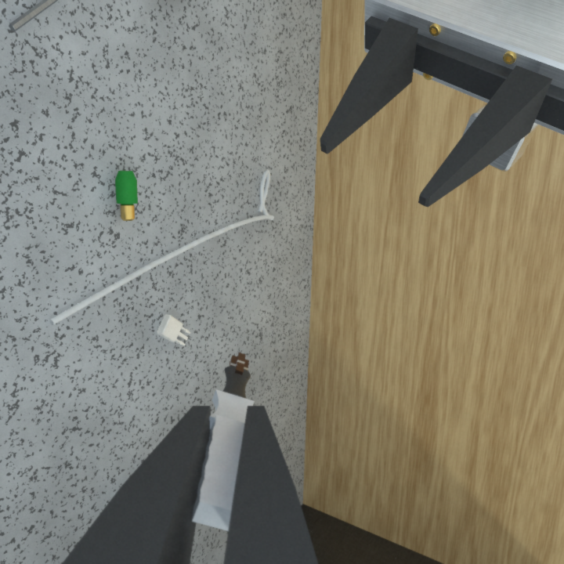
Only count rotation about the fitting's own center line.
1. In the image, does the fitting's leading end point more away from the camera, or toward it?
Away
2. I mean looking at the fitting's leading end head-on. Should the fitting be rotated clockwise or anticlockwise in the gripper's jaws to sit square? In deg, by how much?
Clockwise, 19°
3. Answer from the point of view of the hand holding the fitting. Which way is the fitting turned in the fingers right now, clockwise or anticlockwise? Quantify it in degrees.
Clockwise, 19°
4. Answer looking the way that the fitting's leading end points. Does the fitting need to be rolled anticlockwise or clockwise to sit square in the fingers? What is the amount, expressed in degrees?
Anticlockwise, 19°
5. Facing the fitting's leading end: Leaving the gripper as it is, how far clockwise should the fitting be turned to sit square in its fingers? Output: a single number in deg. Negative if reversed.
19
